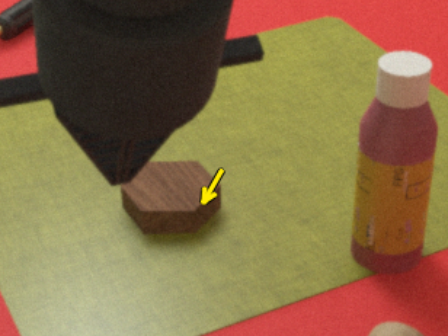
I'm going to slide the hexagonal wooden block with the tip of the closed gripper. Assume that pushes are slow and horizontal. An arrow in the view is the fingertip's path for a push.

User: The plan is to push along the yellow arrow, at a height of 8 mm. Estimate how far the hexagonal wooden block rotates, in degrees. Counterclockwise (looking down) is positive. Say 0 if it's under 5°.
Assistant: -32
